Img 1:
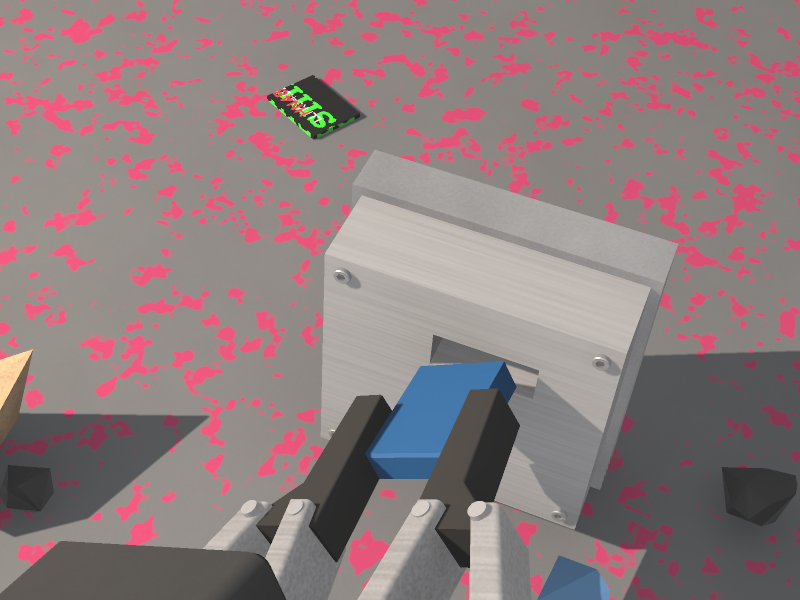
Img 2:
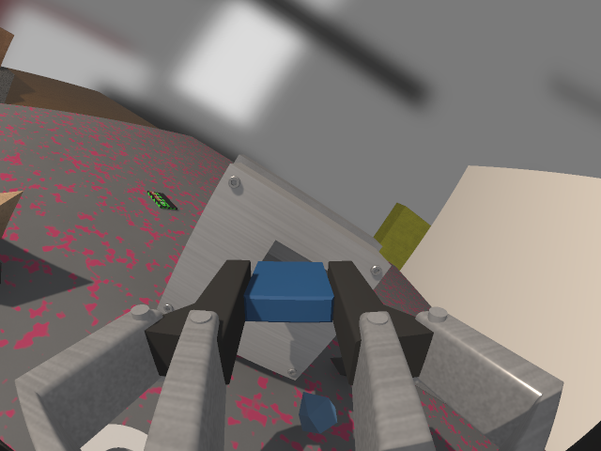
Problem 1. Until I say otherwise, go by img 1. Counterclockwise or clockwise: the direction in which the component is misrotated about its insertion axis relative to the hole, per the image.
counterclockwise

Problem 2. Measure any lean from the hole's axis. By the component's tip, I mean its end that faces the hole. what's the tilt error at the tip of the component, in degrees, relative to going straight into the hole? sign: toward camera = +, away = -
-3°

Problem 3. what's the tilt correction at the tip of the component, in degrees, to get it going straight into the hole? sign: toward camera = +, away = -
+3°

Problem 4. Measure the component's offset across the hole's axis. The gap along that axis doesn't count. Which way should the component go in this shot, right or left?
It should go right.

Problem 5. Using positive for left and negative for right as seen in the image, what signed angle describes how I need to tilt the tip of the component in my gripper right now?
4°

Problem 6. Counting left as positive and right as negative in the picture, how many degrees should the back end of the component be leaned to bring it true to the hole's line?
-4°

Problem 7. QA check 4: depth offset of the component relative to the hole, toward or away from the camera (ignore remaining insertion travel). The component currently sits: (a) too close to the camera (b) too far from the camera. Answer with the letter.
b
